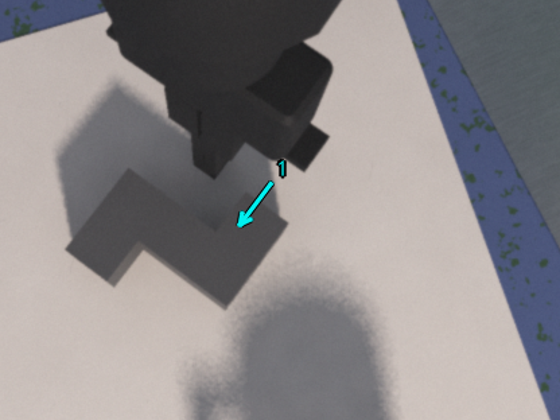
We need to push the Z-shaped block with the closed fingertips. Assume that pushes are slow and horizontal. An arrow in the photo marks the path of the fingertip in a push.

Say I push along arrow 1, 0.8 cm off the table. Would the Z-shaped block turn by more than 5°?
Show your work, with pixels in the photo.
The push goes from (271, 183) to (240, 224).
In the photo, it goes mostly down.
The center of mass is at (178, 241).
The push's line passes right of the center of mass.
Pushing down, right of the center of mass, turns it clockwise.
Answer: Yes
